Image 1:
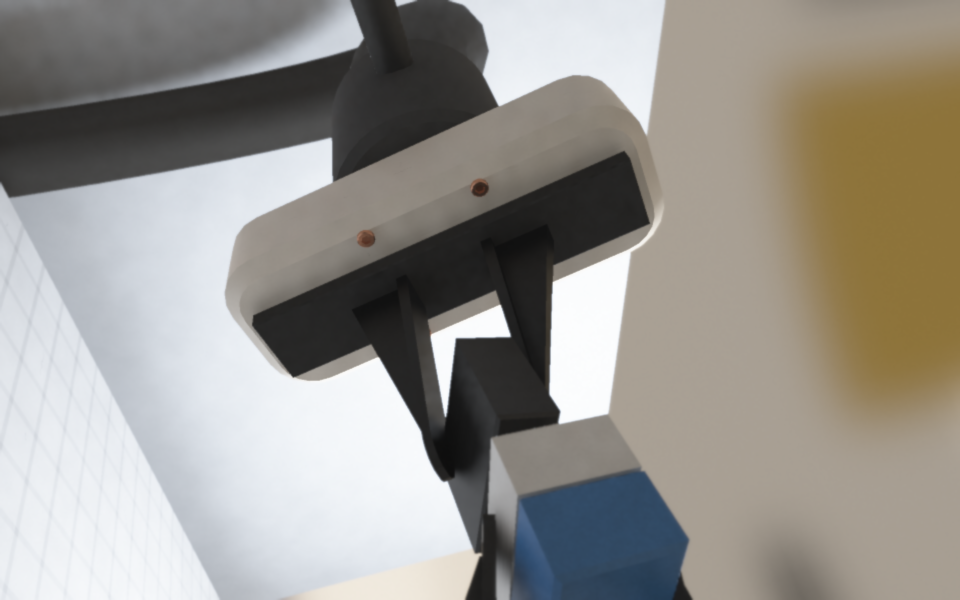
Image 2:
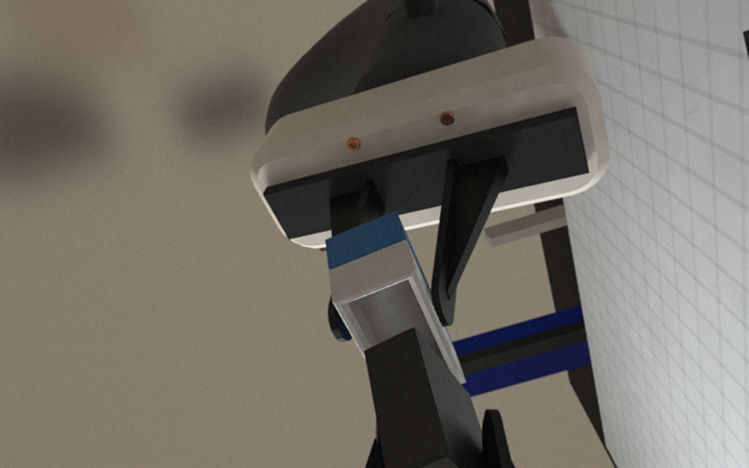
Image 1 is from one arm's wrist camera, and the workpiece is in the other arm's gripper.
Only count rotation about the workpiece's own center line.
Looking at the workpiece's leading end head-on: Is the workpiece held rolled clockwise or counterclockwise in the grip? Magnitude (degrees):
31 degrees clockwise

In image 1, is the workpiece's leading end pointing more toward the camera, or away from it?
Toward
